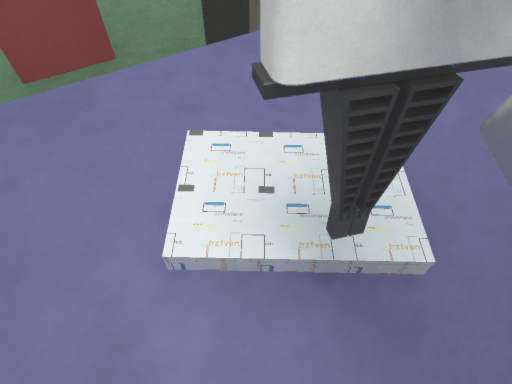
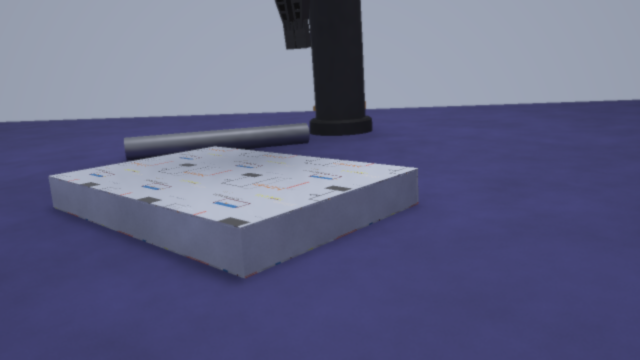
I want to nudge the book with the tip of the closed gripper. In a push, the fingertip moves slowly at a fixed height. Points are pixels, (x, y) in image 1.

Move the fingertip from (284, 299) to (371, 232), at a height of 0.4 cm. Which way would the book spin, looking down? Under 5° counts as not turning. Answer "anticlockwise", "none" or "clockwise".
anticlockwise
